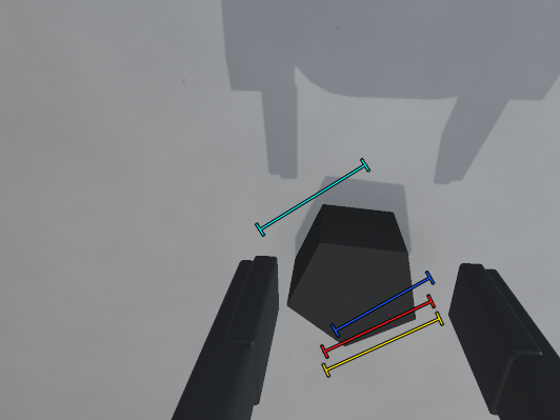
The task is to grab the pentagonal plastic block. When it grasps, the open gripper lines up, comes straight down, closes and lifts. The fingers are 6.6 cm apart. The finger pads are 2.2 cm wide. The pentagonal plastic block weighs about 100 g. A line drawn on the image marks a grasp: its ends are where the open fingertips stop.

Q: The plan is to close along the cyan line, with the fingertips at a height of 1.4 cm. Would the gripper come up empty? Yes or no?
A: Yes
